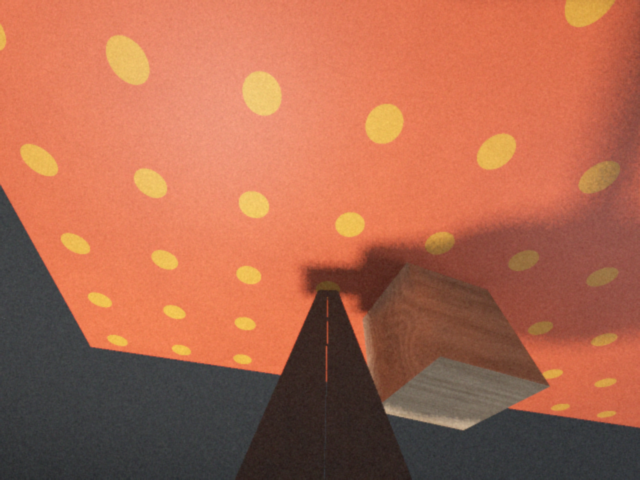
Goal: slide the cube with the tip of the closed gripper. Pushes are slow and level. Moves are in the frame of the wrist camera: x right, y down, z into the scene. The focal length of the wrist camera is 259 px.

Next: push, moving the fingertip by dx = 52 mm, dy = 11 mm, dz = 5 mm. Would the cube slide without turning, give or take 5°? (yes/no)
no
